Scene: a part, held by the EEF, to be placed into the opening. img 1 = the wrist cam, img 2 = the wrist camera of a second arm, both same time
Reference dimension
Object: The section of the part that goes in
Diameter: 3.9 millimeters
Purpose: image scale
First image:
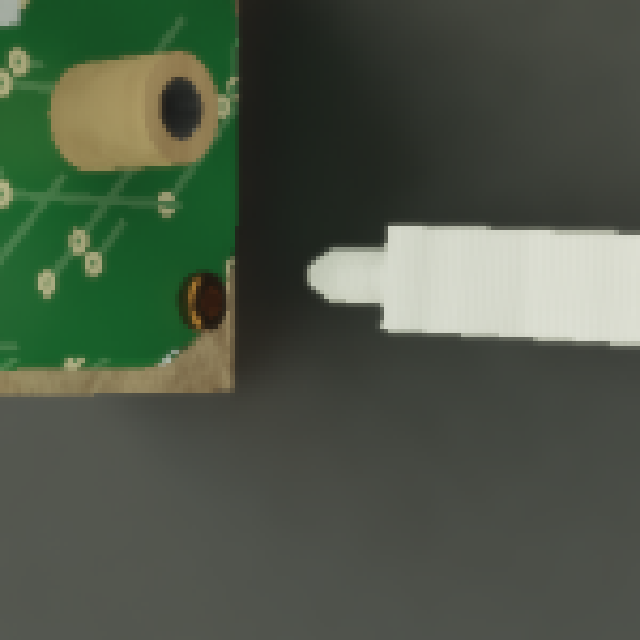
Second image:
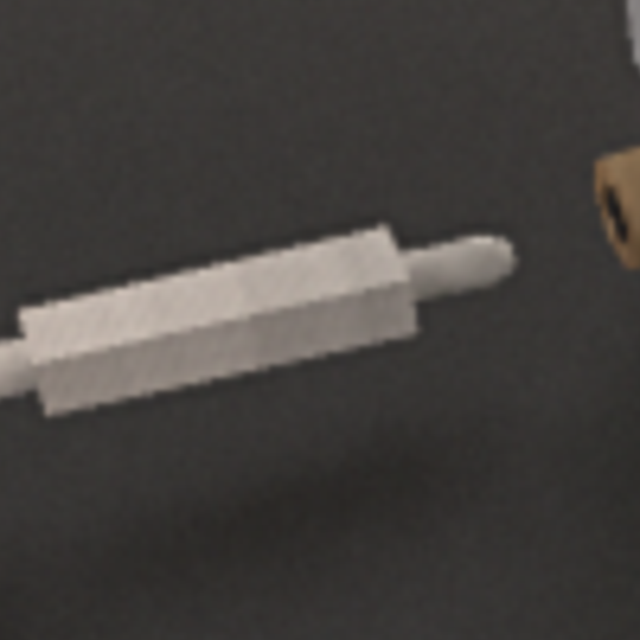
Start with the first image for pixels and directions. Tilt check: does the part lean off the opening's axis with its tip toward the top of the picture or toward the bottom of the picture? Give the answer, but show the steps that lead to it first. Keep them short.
Tip at (318, 274)
20 mm back along its center line: (542, 284)
If it were straight, that would be at (552, 269)
The difference has a component of 13.5 px toward the bottom of the picture
At about 14.7 px/mm, that's 13.5 / 14.7 = 0.9 mm
Its tail end leans asin(0.9 / 20) = 3° that way, so its tip points toward the top of the picture
Final answer: Up

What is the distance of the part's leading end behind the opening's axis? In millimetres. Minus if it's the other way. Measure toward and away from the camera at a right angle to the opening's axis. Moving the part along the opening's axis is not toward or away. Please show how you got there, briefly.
The first image: tip at (318, 274), opening at (181, 108)
The second image: tip at (510, 255), opening at (616, 215)
Let g be the gap along the axis, d the offset away from the first image's camera, and s the offset downward in the first image
s ≈ 12.9 mm
In the first image it looks 9.2 mm out along the axis: 0.75 g + 0.67 d - 0.04 s = 9.2
In the second image it looks 0.6 mm across the axis (down is positive): 0.86 d - 0.52 s = 0.6
Solving: g = 5.4 mm, d = 8.5 mm
Final answer: +8.5

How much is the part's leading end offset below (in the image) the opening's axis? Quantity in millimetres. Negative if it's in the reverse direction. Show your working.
Tip at (318, 274), opening at (181, 108)
Gap along the axis ≈ 5.3 mm
Pushed straight in, it lands at (263, 275)
Its miss has a component of 171.6 px toward the bottom of the picture
Scale that way ≈ 13.26 px/mm
Offset = 171.6 / 13.26 = 12.9 mm
Final answer: +12.9

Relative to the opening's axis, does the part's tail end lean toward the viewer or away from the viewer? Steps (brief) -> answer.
If it were straight, the part would be seen about 52° from end-on
It's seen about 48° from end-on
Its tail end leans 52 - 48 = 4° toward the viewer, so its tip points away from the viewer
Final answer: Toward
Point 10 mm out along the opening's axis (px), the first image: (287, 97)
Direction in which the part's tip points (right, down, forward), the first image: [-0.59, -0.08, 0.80]
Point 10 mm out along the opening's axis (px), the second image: (484, 255)
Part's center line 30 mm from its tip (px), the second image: (117, 344)
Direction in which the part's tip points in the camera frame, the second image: [0.92, -0.25, 0.30]
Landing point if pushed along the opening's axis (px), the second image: (575, 235)
